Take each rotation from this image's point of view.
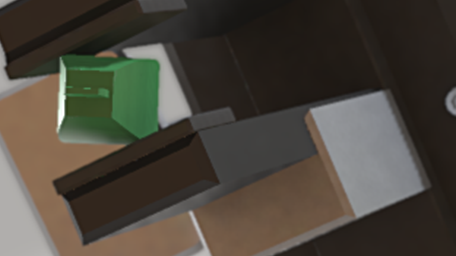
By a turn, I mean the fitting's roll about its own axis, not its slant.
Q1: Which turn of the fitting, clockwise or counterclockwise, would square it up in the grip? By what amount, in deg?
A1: counterclockwise, 26°
